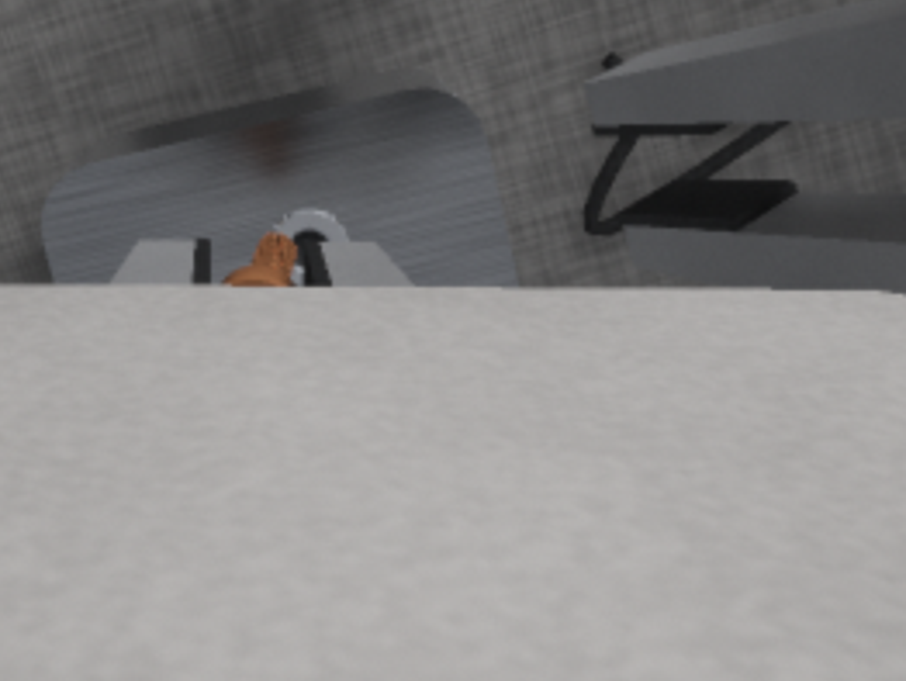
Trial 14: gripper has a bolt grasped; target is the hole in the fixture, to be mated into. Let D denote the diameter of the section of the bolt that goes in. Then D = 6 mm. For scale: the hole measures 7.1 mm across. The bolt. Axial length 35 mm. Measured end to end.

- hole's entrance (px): [309, 250]
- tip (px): [276, 251]
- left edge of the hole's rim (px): [288, 250]
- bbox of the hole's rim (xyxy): [288, 230, 330, 270]
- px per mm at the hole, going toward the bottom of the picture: 5.7
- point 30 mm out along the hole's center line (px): [315, 304]
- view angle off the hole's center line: 15°
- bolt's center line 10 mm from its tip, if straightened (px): [276, 270]
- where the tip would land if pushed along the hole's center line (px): [276, 207]
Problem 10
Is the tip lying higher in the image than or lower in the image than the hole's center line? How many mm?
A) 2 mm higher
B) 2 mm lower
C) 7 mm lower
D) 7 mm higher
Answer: D
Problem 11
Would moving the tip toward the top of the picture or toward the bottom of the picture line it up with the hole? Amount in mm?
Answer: 7 mm down
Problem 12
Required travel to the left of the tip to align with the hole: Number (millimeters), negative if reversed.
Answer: -6
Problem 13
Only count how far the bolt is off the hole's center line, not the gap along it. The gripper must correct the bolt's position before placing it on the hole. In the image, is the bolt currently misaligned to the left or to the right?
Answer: To the left
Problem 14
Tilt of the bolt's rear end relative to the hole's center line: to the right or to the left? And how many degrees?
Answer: 4° left
